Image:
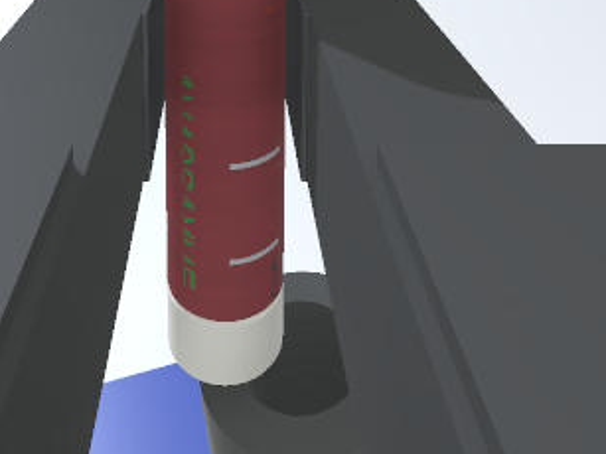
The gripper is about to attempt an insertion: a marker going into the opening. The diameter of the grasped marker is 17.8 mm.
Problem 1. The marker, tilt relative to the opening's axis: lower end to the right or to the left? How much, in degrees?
left, 7.6°
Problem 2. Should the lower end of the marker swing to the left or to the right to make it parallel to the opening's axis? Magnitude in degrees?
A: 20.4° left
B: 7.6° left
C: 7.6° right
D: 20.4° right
C
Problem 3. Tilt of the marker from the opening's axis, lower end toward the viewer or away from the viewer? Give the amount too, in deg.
away, 0.6°
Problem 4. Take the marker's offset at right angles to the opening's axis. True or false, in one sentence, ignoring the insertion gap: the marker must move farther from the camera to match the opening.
False, it must not move farther from the camera.
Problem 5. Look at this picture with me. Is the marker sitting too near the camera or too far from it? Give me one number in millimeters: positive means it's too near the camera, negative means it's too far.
-2.8 mm
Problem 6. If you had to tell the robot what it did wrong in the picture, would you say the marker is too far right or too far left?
I'd say it's too far left.
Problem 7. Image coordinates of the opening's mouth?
(299, 352)
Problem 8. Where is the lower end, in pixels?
(225, 335)
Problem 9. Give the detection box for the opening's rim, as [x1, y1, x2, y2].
[238, 301, 361, 415]
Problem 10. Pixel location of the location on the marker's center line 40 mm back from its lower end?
(225, 90)
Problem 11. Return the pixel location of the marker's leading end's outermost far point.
(222, 293)
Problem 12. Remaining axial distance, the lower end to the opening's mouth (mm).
2.4 mm
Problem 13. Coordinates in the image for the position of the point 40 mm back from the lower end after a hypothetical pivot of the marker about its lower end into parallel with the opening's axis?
(189, 93)
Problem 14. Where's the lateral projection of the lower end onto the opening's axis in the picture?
(297, 338)
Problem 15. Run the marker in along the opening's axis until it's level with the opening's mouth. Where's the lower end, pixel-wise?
(227, 349)
